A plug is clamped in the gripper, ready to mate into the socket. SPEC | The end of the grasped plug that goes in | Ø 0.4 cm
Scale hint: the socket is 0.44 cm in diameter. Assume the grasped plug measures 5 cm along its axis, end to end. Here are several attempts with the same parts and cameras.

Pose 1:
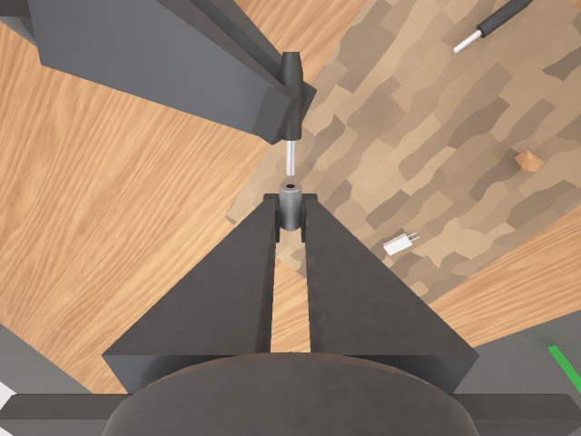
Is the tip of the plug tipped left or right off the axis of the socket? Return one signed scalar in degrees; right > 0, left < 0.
0

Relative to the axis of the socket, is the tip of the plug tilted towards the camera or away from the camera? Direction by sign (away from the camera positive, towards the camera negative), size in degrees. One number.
0

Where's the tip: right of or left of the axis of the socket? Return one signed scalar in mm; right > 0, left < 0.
0.0

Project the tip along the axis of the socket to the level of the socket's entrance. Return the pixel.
(290, 186)

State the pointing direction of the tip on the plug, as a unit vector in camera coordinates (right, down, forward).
[0.00, 0.84, 0.55]

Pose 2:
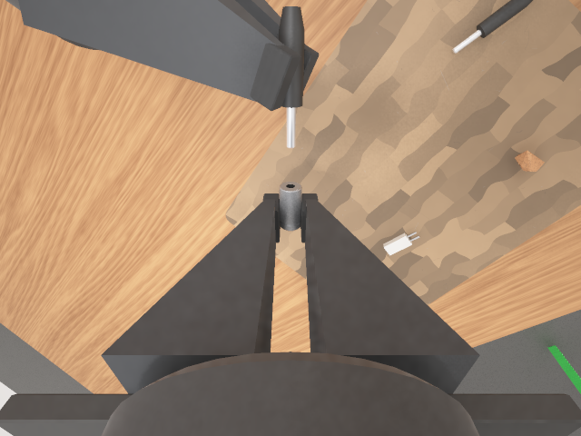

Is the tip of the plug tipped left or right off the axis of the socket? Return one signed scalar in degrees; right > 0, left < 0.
0

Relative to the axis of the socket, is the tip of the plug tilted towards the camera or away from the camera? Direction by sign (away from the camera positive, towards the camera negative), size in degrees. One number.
0

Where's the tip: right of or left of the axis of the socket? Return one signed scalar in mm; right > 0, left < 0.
0.1

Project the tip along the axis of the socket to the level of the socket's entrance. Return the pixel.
(290, 186)

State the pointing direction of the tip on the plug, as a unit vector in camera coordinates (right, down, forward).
[0.00, 0.83, 0.55]

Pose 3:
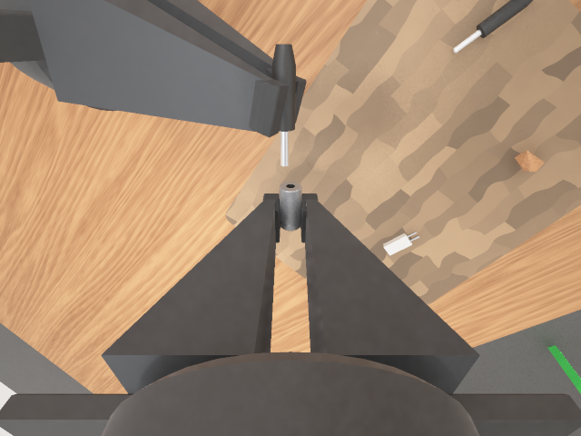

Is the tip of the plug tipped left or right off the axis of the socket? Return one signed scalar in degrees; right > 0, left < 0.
0

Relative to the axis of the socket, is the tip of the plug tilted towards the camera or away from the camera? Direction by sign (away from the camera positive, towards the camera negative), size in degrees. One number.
0

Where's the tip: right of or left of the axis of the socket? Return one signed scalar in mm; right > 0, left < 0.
-2.8

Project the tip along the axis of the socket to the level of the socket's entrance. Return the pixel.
(284, 181)

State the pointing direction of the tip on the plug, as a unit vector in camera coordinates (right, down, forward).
[0.00, 0.84, 0.55]

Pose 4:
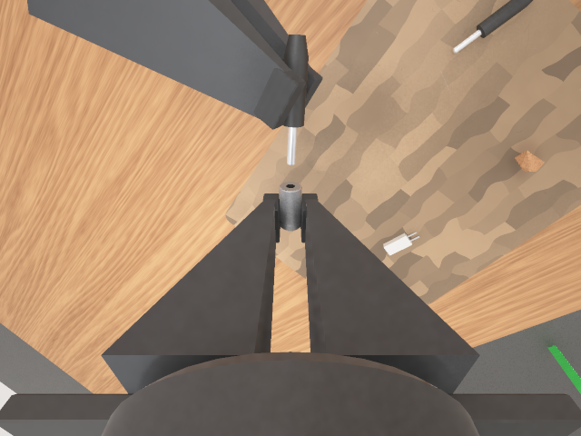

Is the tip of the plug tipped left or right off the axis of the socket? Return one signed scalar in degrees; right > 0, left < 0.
-2

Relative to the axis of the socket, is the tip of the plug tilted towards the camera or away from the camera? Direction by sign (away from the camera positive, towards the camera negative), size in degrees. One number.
-2

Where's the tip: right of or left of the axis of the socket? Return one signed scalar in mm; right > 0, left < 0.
0.2

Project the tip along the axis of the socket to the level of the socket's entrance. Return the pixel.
(290, 186)

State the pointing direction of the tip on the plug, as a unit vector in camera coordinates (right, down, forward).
[-0.04, 0.85, 0.52]

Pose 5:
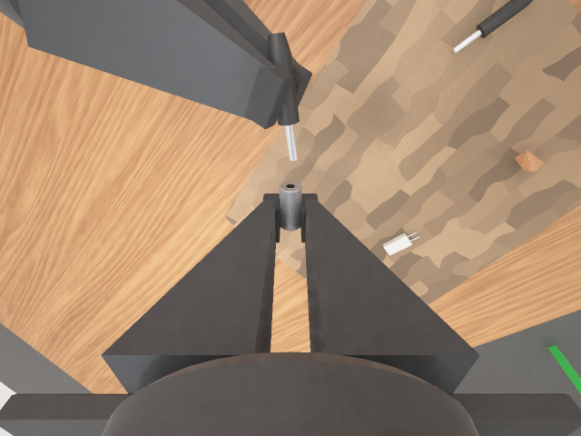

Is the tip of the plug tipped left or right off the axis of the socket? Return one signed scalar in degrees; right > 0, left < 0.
8

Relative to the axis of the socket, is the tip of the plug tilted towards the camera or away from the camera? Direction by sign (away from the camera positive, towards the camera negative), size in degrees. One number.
3

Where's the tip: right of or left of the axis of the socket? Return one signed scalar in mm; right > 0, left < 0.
1.5

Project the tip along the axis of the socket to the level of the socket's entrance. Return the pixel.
(293, 183)

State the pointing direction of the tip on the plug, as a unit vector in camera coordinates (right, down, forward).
[0.14, 0.80, 0.59]
